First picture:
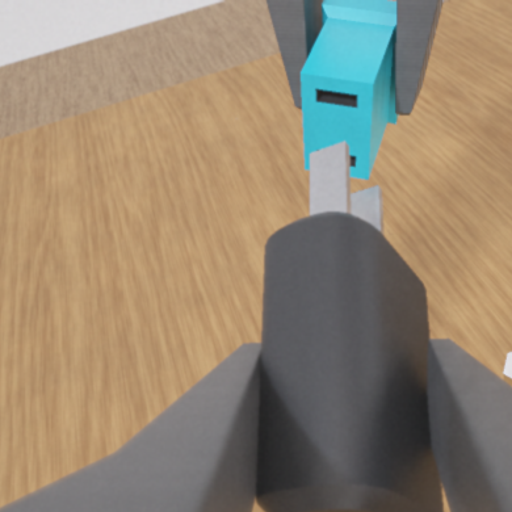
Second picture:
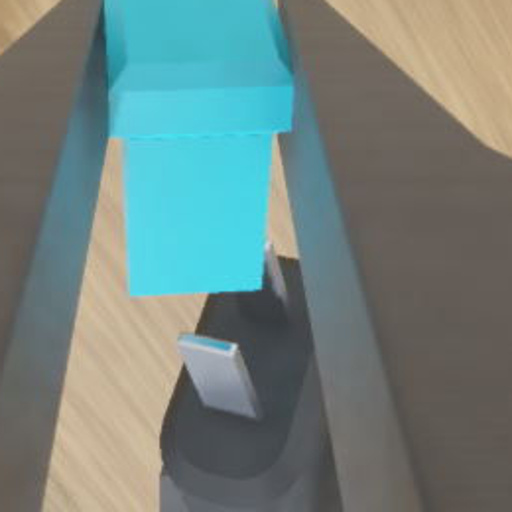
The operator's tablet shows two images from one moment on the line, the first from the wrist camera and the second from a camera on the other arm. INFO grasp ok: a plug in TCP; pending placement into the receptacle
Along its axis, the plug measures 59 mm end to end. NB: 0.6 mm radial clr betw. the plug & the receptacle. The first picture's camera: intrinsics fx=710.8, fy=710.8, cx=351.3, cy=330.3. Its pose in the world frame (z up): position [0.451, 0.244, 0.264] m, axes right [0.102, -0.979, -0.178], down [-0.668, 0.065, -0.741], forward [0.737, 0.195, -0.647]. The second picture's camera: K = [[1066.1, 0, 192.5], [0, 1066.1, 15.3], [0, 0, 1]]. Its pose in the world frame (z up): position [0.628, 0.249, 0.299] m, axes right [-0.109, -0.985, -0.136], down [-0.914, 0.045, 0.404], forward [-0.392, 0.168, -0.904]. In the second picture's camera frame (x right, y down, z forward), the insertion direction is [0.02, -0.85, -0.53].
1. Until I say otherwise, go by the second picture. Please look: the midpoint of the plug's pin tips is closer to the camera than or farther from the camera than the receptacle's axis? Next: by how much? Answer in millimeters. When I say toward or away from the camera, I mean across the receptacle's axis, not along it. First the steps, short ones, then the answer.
The second picture: tip at (224, 288), receptacle at (185, 218)
The first picture: tip at (347, 170), receptacle at (336, 129)
Let g be the gap along the axis, d the offset away from the second picture's camera, and s the offset to the right in the second picture
s ≈ 4.4 mm
In the second picture it looks 7.3 mm out along the axis: 0.73 g - 0.68 d + 0.02 s = 7.3
In the first picture it looks 5.4 mm out along the axis: 0.62 g + 0.71 d - 0.34 s = 5.4
Solving: g = 10.4 mm, d = 0.6 mm
Answer: 0.6 mm farther
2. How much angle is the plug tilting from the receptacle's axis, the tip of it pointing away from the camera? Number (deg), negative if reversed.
-14
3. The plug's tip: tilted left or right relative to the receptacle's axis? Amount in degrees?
12° left
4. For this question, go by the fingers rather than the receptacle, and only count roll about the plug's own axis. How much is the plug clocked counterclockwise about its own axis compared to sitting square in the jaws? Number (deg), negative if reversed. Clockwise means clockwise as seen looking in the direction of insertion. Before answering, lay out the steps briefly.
Across its tip, its midline runs from (197, 282) to (252, 294)
Square in the fingers, that would run from (196, 294) to (253, 282)
So it's rolled about 26° counterclockwise
Answer: 26
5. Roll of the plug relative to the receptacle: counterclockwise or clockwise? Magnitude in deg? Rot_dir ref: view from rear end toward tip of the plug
26° counterclockwise
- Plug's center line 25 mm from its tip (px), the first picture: (350, 302)
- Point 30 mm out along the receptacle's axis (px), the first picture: (289, 247)
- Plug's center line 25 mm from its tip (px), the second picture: (261, 389)
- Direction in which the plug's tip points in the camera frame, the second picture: [-0.20, -0.68, -0.70]
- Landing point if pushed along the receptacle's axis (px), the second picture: (228, 215)
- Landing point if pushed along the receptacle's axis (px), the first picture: (360, 133)
